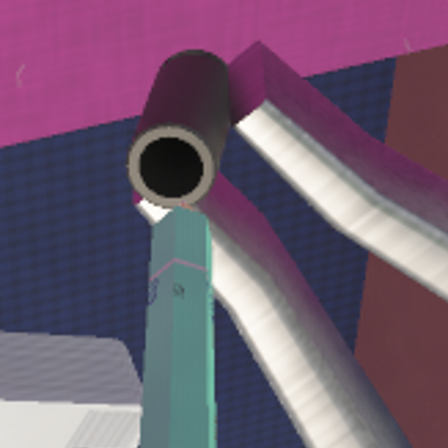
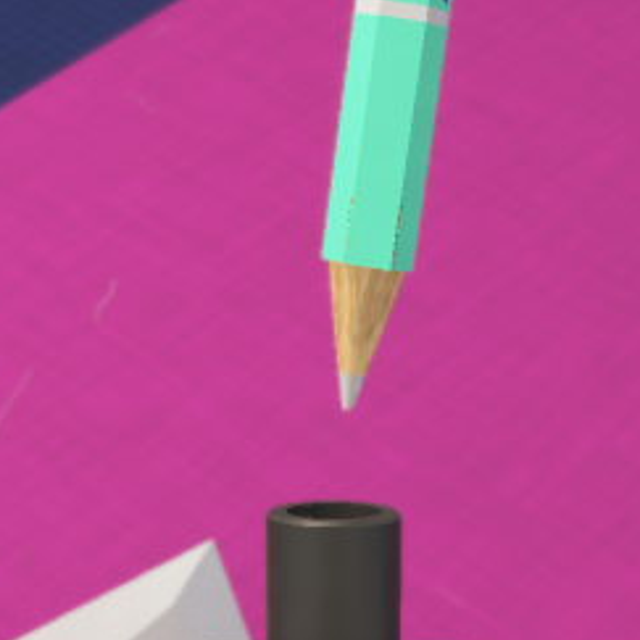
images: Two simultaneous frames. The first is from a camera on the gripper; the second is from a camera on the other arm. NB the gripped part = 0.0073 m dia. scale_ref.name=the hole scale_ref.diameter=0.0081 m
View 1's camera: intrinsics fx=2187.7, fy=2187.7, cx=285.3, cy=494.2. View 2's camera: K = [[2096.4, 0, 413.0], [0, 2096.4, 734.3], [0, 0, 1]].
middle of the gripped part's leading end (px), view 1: (183,204)
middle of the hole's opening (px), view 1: (170,167)
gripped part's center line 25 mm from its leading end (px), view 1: (181,273)
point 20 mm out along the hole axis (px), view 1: (150,230)
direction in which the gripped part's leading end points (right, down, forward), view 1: [-0.04, -0.42, 0.91]
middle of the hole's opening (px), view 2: (333,510)
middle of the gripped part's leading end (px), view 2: (347,409)
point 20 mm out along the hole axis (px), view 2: (334,266)
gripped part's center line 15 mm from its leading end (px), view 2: (373,221)
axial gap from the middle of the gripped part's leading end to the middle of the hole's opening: 8.8 mm
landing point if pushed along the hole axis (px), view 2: (346,516)
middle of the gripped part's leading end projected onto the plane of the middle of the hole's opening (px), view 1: (191,178)

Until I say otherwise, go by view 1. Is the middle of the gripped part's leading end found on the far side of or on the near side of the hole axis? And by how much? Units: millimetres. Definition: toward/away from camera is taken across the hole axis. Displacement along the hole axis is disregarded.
0.5 mm to the far side

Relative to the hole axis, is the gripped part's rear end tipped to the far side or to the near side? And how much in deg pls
6° to the near side

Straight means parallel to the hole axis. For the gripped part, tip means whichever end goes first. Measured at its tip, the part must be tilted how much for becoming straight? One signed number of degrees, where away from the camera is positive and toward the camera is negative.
-6°

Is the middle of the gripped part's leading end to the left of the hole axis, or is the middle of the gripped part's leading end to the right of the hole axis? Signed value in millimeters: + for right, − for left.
2.8

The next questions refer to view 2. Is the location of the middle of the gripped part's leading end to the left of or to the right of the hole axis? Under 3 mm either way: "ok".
ok
